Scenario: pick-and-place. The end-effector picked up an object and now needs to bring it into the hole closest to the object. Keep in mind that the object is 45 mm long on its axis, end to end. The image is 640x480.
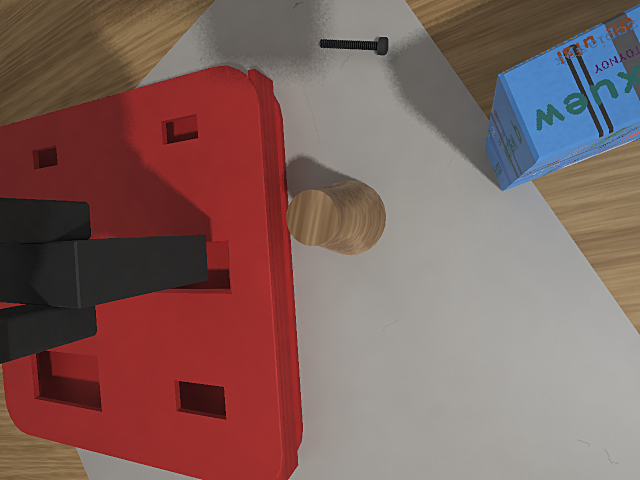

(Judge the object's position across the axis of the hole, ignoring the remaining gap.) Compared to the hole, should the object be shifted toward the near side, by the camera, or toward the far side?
Toward the far side, 3.5 mm.

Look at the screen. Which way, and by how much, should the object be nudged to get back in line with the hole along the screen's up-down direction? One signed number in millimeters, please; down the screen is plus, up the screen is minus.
+4.3 mm

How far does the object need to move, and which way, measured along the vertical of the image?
4.3 mm toward the bottom

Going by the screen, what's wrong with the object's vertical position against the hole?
It's high
